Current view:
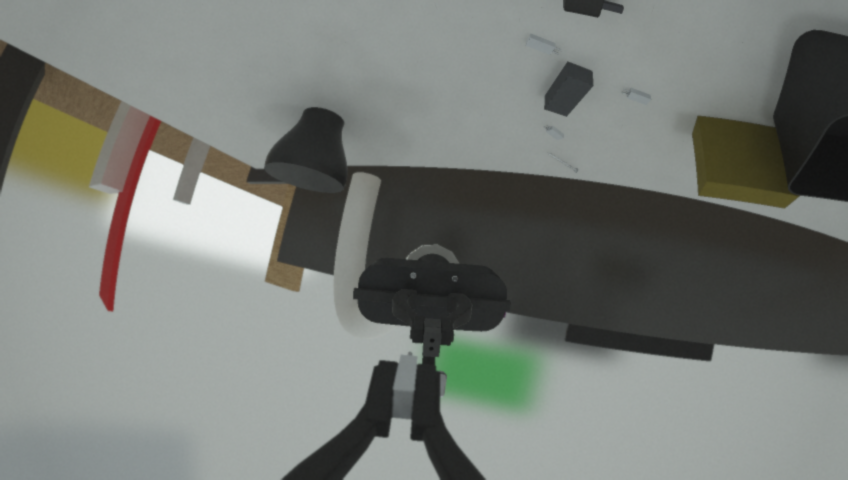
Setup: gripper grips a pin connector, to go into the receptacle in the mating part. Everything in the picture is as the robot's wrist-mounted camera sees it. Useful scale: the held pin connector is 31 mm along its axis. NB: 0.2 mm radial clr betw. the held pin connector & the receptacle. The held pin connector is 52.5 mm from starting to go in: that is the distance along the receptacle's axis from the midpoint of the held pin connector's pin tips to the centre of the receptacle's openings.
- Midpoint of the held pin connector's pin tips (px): [409, 359]
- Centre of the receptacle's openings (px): [431, 344]
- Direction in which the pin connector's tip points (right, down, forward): [0.02, -0.13, 0.99]
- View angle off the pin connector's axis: 27°
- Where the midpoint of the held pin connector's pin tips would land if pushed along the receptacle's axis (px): [416, 316]

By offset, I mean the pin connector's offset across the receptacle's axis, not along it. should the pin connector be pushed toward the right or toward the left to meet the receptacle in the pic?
toward the right

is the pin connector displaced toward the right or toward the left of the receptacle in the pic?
toward the left

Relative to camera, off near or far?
Near

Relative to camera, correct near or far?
Far
